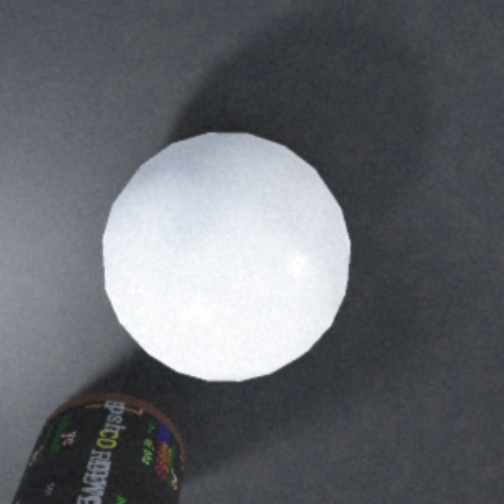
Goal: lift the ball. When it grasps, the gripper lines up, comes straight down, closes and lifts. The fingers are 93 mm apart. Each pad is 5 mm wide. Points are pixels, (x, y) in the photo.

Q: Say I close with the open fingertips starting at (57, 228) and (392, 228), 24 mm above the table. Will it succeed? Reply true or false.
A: true
